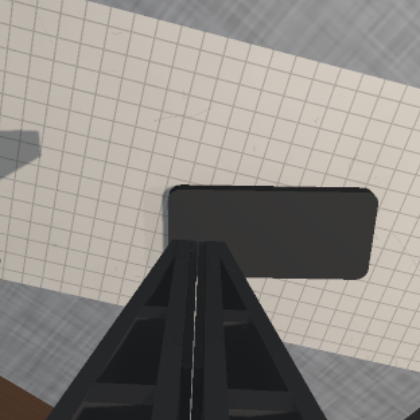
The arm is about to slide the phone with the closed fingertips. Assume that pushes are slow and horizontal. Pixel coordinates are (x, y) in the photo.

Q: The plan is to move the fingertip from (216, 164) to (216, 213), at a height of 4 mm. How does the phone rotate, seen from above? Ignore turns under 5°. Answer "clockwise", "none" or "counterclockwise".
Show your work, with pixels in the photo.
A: In the photo, it goes mostly down.
The center of mass is at (269, 233).
The push's line passes left of the center of mass.
Pushing down, left of the center of mass, turns it counterclockwise.
Answer: counterclockwise
